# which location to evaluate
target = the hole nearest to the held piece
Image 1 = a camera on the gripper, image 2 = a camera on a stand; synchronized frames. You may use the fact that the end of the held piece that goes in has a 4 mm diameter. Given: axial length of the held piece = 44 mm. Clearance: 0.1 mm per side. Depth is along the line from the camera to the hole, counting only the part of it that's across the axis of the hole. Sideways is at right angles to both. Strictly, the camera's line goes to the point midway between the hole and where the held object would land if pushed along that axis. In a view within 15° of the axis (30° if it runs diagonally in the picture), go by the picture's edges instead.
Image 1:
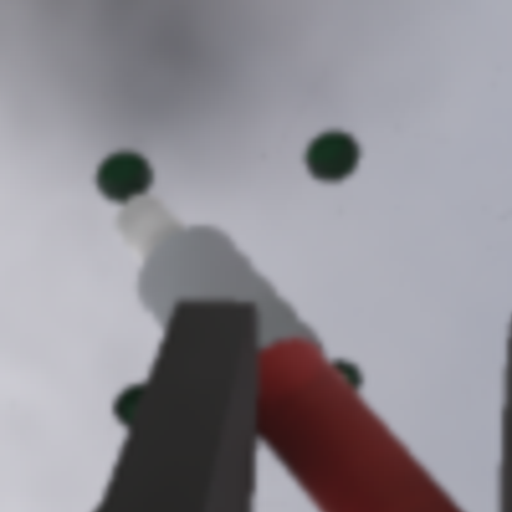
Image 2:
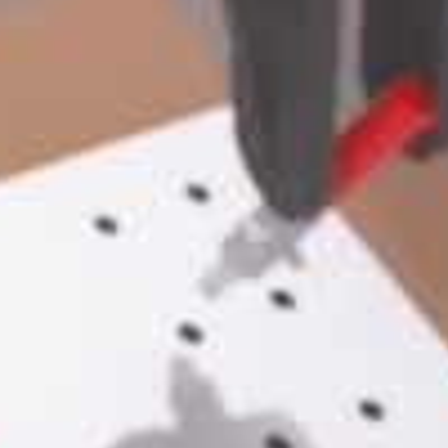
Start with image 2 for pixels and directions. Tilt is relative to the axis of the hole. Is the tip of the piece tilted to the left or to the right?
The tip is tilted to the left.

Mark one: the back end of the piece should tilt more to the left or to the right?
left
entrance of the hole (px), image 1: (124, 177)
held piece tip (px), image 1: (139, 217)
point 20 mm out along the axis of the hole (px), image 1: (159, 297)
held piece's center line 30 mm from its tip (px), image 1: (353, 468)
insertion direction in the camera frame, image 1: [-0.20, -0.43, 0.88]
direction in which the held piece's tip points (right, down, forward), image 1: [-0.49, -0.52, 0.70]
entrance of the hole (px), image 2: (190, 333)
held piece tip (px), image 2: (206, 290)
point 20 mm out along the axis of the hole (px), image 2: (233, 237)
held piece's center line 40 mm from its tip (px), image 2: (396, 114)
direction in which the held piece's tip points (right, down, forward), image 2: [-0.49, 0.65, 0.58]
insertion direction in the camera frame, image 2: [-0.16, 0.74, 0.66]
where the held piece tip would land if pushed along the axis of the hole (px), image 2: (188, 329)
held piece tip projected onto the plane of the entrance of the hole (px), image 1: (126, 170)
